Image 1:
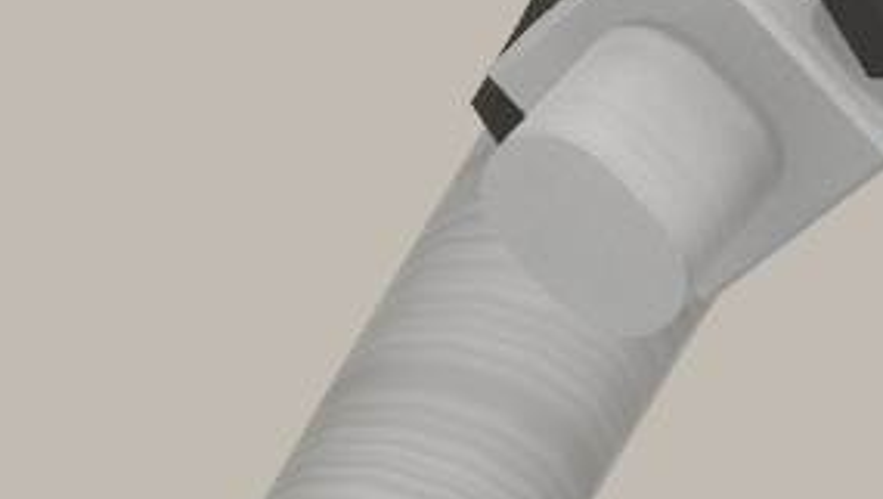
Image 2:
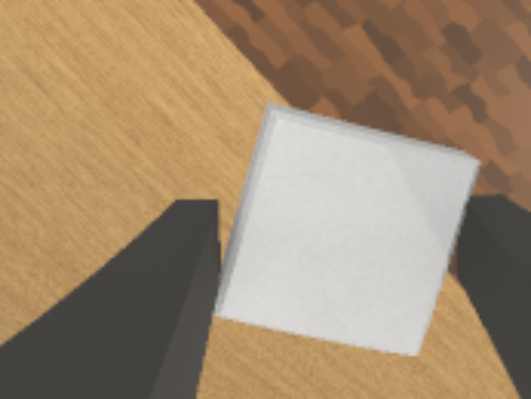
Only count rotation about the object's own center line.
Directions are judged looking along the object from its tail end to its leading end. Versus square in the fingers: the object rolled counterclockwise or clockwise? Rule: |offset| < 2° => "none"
Clockwise

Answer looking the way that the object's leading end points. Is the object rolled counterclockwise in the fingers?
No

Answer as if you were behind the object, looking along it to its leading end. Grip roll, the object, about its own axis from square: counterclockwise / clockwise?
Clockwise
